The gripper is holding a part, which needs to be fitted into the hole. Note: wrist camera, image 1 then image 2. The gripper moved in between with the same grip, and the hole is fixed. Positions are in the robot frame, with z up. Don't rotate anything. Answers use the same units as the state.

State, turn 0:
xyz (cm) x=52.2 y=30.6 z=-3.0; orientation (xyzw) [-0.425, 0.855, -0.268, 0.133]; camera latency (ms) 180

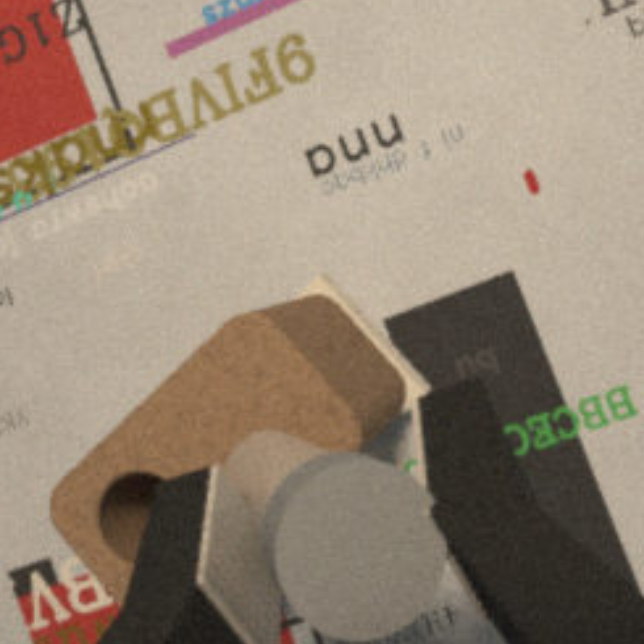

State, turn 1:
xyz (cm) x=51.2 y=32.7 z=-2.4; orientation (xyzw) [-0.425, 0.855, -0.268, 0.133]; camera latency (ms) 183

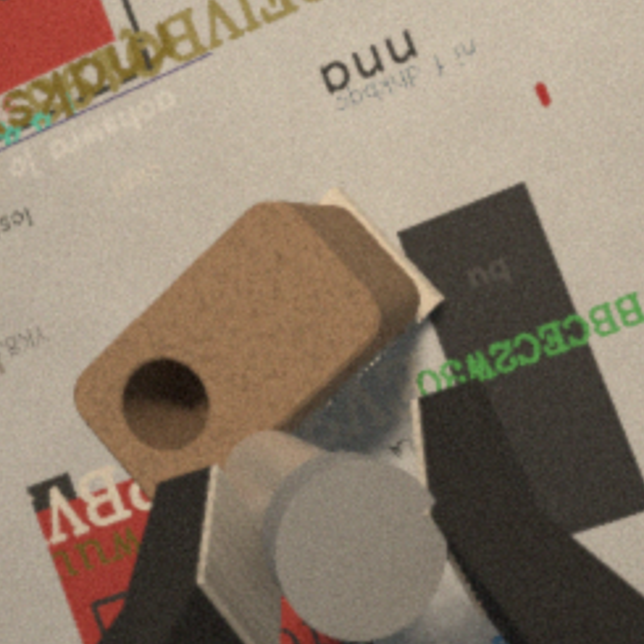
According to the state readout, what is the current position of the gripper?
x=51.2 y=32.7 z=-2.4

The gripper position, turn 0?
x=52.2 y=30.6 z=-3.0

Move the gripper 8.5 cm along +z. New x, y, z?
x=51.2 y=32.7 z=6.1
